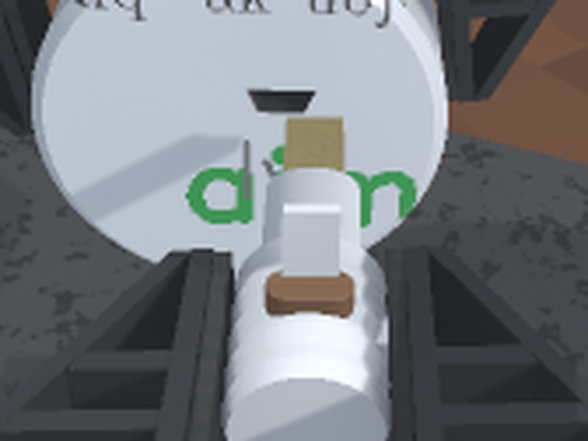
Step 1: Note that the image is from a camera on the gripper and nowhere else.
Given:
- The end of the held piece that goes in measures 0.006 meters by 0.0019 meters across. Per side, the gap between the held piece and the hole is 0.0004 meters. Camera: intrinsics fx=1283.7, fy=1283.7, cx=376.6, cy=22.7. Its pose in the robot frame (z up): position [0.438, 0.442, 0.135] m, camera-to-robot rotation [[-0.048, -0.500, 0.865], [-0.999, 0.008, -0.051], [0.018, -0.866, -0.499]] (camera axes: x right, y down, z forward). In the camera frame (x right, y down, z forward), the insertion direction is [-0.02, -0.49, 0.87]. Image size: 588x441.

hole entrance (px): (281, 101)
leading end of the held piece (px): (314, 124)
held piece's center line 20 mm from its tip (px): (311, 246)
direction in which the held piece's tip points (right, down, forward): [-0.03, -0.49, 0.87]
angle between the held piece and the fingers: 1°
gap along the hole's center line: 6.0 mm
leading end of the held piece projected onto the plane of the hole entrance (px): (316, 93)
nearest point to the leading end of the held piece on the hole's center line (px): (278, 132)
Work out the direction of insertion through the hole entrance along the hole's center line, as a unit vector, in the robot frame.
[1.00, -0.03, -0.01]
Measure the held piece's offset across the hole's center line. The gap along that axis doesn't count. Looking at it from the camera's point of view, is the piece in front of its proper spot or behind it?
front
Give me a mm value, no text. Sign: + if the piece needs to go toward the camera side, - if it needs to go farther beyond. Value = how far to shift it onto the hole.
-1.3
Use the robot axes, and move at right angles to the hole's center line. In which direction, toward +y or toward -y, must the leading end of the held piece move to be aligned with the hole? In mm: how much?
3.8 mm +y
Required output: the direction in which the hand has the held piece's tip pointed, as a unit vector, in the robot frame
[1.00, -0.02, -0.01]
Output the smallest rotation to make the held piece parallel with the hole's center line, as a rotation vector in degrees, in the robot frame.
[0, 0, 0]
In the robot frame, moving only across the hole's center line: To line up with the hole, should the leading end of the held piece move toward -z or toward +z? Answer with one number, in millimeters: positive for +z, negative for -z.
-1.1
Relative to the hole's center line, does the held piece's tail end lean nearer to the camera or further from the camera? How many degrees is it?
0°
